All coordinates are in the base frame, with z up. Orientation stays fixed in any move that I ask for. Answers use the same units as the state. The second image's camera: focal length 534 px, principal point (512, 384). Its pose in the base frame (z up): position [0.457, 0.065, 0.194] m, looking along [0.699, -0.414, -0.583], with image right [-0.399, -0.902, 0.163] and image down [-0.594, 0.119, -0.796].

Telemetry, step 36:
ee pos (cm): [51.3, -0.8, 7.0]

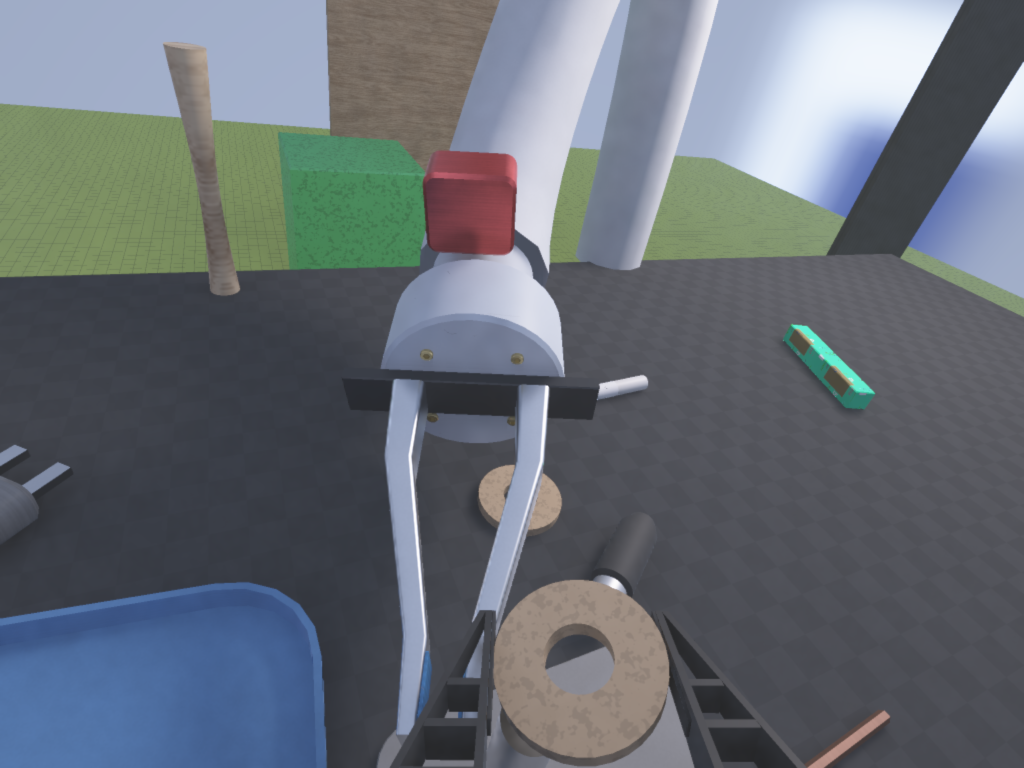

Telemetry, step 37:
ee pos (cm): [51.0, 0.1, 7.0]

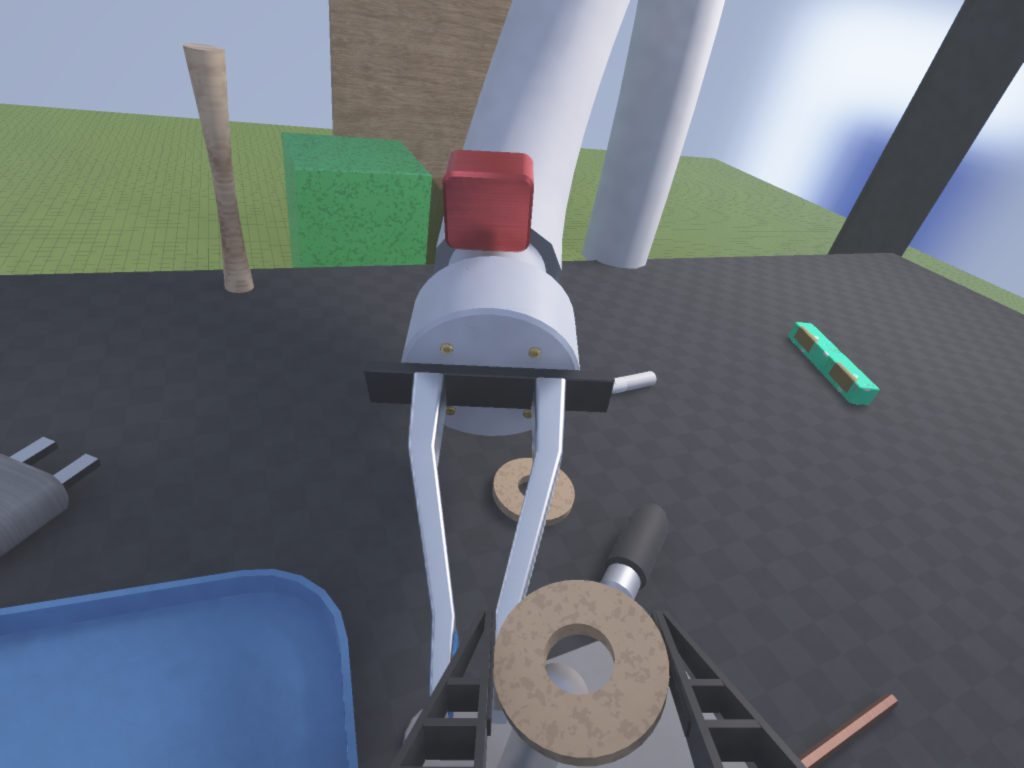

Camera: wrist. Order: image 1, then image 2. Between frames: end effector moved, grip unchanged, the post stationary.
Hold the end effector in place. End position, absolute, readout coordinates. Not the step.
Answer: [51.0, 0.1, 7.0]
